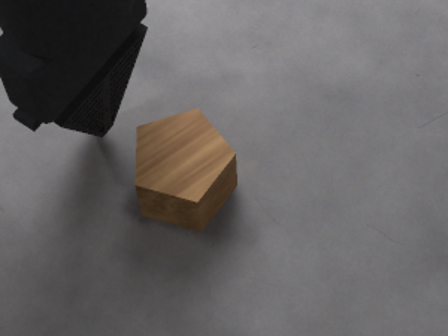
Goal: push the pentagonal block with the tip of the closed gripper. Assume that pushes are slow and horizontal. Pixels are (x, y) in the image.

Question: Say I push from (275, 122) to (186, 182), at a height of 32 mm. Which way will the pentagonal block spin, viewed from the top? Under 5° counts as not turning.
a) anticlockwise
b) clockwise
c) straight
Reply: b
